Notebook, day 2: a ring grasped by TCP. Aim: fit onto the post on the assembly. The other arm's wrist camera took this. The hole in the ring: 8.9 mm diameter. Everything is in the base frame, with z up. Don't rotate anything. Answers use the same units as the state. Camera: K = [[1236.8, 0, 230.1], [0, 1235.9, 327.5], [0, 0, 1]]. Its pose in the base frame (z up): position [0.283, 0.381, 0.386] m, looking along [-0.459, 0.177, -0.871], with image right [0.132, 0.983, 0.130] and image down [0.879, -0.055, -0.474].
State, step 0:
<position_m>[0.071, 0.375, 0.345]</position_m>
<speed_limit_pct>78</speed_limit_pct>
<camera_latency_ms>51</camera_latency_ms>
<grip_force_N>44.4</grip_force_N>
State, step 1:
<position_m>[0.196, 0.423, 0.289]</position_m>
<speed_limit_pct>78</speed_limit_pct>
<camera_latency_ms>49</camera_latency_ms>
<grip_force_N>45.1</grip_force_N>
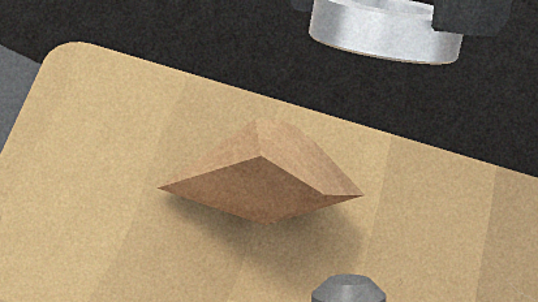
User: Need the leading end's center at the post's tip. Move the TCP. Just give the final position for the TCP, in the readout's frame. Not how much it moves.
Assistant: [0.215, 0.420, 0.272]

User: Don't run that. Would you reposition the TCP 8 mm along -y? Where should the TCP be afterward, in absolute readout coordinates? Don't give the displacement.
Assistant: [0.196, 0.415, 0.289]

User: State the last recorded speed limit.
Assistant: 78%

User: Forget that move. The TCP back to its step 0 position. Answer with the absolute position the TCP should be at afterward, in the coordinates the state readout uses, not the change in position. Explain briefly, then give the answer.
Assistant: Now at [0.196, 0.423, 0.289]
Move by [-0.125, -0.048, 0.056]
x: 0.196 - 0.125 = 0.071
y: 0.423 - 0.048 = 0.375
z: 0.289 + 0.056 = 0.345
So: [0.071, 0.375, 0.345]
